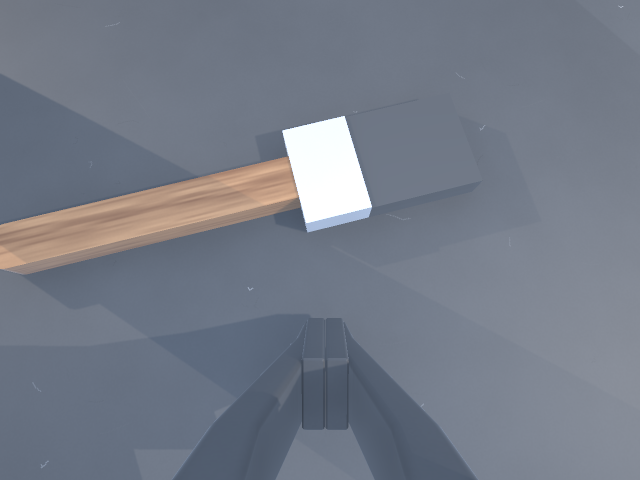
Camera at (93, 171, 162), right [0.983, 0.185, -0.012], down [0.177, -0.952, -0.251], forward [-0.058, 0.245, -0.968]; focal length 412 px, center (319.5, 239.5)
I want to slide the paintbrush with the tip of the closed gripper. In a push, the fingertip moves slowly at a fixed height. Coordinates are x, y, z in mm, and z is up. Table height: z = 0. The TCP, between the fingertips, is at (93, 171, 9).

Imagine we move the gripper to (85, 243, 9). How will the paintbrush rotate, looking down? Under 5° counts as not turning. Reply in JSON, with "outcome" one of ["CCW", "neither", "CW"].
{"outcome": "CCW"}
